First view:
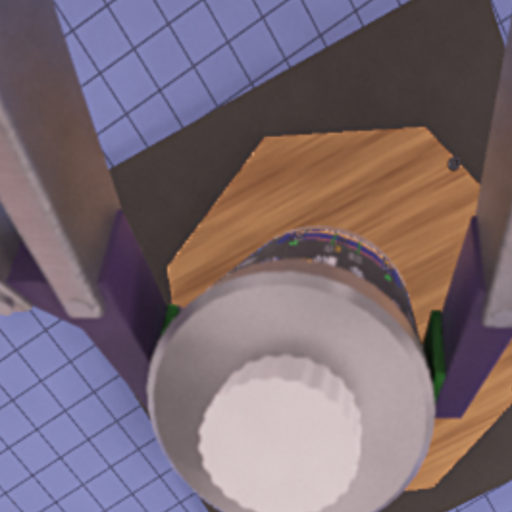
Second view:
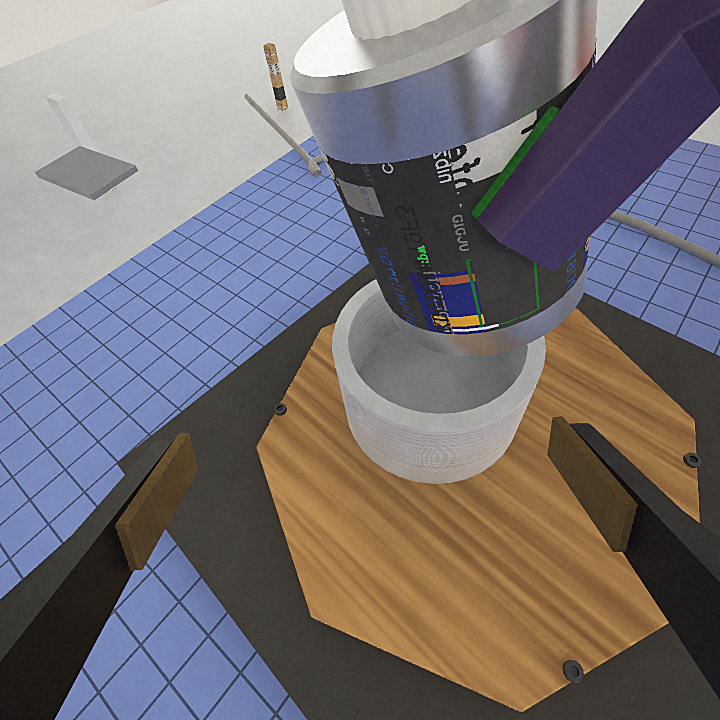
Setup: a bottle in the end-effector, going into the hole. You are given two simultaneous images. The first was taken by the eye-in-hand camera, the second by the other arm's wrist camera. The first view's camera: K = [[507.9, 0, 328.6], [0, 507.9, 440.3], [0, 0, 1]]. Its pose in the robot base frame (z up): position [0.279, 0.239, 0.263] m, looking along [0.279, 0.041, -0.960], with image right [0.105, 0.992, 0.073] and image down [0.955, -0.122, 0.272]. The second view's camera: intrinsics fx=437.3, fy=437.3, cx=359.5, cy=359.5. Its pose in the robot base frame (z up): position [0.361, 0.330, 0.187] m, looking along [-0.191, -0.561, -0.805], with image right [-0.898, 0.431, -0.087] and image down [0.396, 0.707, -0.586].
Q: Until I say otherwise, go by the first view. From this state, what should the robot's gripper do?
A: Tilt the bottle's rear end 8.4° right and 13.2° up in the image, pivoting on its leading end. Move the bottle 0.6 mm right and 16.0 mm down in the image. Then slide it straight in.
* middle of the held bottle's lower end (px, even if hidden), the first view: (321, 320)
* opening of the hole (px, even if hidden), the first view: (320, 360)
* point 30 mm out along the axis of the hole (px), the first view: (325, 371)
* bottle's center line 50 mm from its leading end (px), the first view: (304, 373)
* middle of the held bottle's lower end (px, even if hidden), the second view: (481, 285)
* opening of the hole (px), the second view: (435, 336)
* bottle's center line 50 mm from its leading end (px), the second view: (452, 140)
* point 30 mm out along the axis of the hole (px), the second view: (440, 273)
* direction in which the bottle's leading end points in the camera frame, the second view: [0.35, 0.60, 0.72]
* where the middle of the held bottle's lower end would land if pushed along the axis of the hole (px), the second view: (475, 321)
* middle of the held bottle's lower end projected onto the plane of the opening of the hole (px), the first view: (318, 318)
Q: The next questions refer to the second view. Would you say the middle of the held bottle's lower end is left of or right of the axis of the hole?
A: right
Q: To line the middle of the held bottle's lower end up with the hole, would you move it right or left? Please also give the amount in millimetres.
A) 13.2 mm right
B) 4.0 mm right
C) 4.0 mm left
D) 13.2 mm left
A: D
